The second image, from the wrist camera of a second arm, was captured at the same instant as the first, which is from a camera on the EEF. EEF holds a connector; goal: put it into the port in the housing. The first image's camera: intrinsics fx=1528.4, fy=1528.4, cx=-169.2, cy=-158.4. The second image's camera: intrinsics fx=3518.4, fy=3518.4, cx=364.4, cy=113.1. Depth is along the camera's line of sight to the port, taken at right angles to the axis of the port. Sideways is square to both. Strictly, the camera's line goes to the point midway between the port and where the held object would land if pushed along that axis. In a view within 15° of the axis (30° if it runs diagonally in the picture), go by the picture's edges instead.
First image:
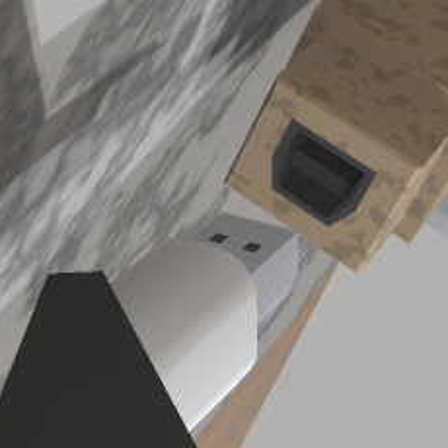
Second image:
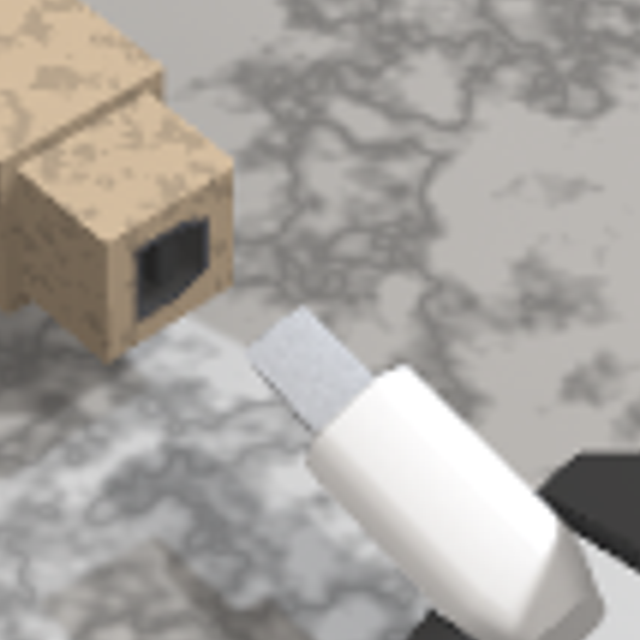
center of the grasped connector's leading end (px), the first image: x=261, y=254
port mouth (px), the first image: x=316, y=176
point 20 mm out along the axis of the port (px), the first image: x=235, y=266
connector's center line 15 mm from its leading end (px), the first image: x=190, y=317
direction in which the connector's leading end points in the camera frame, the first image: [0.65, -0.19, 0.74]
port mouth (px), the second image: x=171, y=264
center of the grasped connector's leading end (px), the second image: x=283, y=343
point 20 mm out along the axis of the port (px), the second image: x=310, y=381
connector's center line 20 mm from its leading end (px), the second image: x=417, y=480
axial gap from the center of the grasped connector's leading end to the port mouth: 15.3 mm
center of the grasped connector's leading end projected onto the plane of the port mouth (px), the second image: x=177, y=254
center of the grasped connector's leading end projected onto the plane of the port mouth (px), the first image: x=321, y=186
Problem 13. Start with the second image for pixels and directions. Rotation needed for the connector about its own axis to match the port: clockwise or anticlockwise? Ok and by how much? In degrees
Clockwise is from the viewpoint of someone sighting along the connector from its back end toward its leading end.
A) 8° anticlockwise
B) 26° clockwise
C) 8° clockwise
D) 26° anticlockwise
B
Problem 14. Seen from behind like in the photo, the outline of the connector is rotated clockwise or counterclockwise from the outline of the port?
counterclockwise
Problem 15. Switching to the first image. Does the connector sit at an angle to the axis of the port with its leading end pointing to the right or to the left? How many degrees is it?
right, 4°
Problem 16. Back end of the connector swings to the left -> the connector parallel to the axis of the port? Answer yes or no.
no
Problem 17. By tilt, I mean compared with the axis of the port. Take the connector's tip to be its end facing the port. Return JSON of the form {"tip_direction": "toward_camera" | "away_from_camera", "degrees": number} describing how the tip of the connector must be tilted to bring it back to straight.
{"tip_direction": "toward_camera", "degrees": 4}
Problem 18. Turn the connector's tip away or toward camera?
toward
